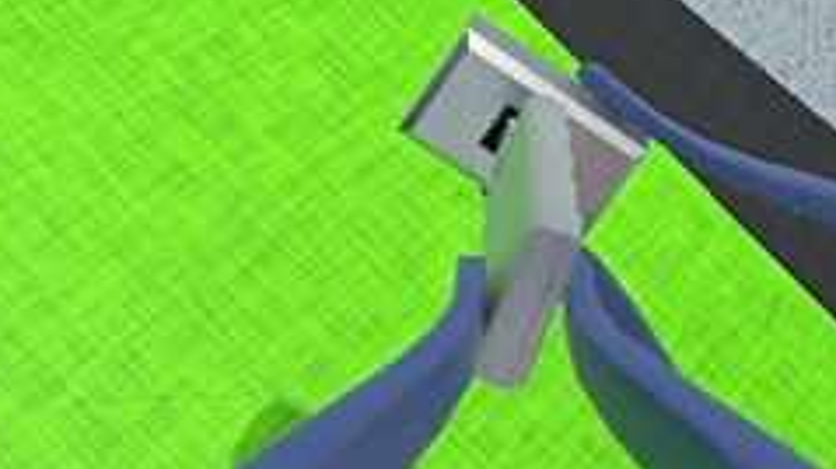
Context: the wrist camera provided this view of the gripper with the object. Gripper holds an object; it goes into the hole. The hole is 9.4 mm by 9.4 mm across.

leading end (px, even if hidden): (524, 148)
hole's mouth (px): (514, 138)
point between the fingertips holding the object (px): (523, 272)
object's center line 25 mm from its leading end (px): (525, 187)
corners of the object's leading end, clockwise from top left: (511, 118), (555, 135), (537, 178), (494, 161)
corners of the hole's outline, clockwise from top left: (507, 102), (551, 132), (521, 173), (477, 144)
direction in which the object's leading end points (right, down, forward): [-0.03, -0.26, 0.97]
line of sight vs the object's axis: 13°
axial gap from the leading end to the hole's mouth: 15.9 mm
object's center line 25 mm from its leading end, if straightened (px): (515, 200)

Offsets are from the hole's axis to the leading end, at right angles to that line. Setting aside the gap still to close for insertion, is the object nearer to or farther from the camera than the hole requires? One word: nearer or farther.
nearer

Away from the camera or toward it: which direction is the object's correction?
Away from the camera.

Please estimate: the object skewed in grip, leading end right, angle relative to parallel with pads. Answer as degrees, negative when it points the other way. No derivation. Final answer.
0

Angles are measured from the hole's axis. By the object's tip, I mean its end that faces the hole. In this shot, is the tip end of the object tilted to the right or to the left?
It's tilted to the left.

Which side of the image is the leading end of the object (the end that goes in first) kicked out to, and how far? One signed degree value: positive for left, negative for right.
2°

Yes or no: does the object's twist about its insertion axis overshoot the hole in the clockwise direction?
No

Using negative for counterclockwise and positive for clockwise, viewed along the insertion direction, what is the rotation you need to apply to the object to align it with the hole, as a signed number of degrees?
+13°

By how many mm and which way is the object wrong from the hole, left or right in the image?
2.0 mm right

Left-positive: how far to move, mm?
2.0 mm

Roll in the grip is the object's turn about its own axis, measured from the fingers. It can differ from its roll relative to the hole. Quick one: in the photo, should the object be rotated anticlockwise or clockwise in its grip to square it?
It should be rotated anticlockwise in its grip.

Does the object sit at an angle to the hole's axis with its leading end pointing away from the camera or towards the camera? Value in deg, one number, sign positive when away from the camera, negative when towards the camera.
5

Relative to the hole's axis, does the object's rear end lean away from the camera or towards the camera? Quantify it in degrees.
5° towards
